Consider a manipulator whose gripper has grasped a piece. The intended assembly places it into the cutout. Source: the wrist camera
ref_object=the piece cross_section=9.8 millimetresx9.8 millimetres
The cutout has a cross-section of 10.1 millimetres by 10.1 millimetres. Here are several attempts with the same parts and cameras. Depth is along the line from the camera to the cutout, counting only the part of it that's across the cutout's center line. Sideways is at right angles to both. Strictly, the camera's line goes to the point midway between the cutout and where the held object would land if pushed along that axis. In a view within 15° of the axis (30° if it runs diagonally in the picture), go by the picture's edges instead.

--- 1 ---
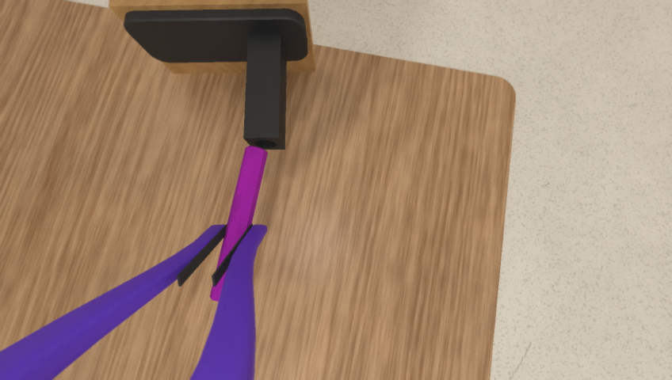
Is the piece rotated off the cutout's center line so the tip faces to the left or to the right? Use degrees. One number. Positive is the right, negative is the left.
10
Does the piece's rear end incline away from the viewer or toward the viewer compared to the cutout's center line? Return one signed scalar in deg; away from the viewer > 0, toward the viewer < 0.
5
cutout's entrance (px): [265, 144]

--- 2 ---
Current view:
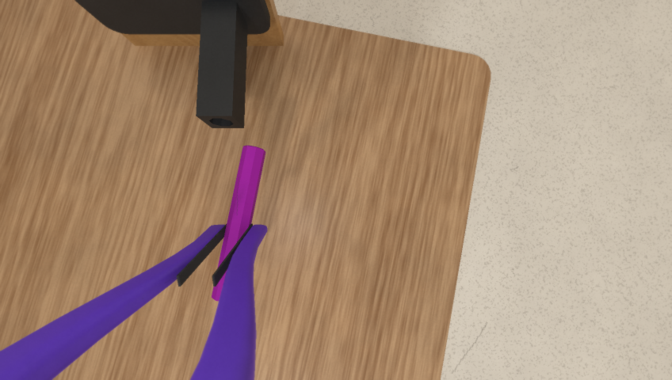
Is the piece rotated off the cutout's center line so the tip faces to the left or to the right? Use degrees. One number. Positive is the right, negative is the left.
9
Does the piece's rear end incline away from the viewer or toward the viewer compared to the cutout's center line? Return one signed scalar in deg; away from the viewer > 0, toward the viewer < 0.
4
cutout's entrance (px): [221, 122]

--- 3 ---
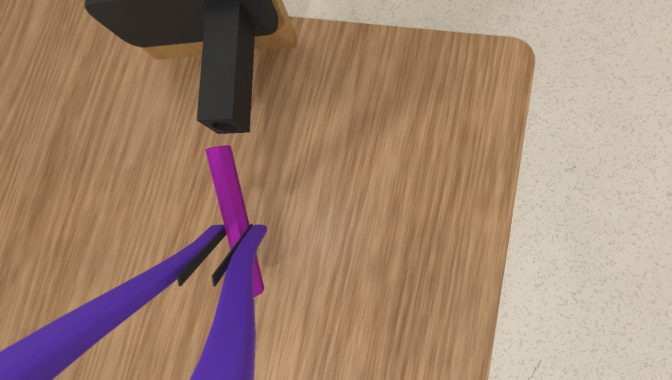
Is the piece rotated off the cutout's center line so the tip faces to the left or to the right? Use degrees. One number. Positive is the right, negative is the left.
-16
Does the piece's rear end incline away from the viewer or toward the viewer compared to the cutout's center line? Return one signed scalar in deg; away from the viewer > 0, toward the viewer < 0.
12
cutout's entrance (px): [224, 126]

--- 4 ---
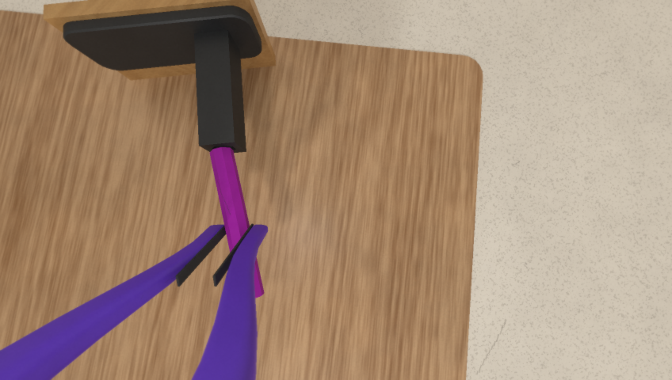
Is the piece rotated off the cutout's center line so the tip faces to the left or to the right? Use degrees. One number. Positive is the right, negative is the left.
-8
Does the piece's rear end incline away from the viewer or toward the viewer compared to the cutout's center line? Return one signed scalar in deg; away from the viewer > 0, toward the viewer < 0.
-5
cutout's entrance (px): [224, 148]

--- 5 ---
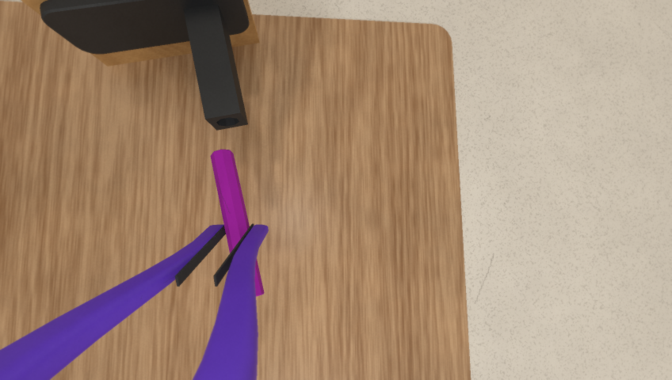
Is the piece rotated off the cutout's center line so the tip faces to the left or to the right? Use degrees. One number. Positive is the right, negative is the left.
-1
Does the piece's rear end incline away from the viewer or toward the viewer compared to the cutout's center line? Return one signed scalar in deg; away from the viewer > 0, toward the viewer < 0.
-11
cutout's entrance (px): [228, 122]

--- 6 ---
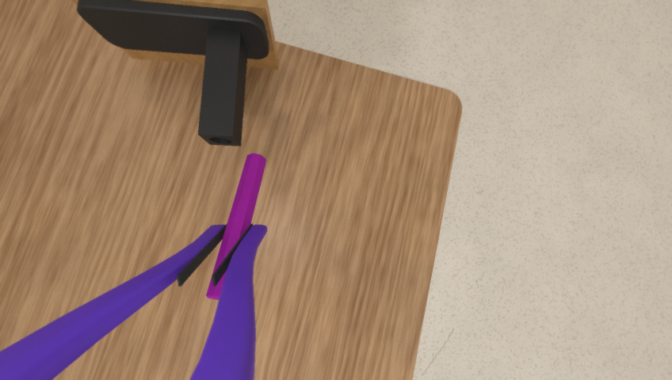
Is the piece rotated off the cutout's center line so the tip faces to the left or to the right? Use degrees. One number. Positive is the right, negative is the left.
10
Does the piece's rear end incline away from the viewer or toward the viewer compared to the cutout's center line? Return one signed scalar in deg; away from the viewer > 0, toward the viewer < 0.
-19
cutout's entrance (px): [220, 140]

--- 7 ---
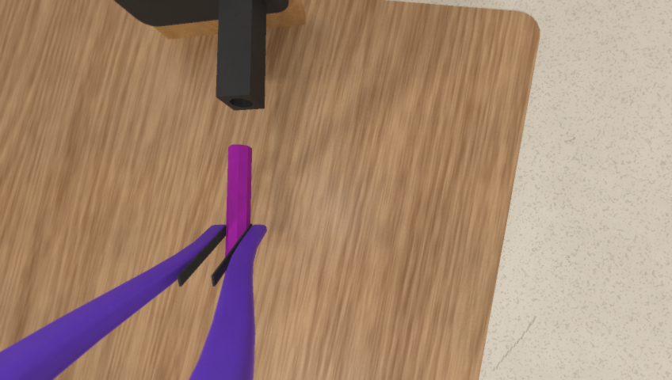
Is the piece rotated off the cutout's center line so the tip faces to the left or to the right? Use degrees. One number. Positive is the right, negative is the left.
0
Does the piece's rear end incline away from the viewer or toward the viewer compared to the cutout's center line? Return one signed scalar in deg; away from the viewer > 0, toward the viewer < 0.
0
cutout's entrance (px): [241, 103]

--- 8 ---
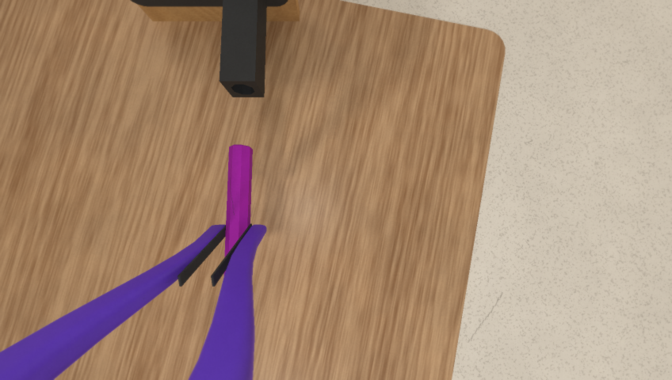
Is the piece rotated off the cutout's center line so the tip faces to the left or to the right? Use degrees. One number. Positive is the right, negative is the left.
0
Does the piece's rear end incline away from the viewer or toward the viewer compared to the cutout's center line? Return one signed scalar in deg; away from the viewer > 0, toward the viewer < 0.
0
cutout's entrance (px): [243, 89]
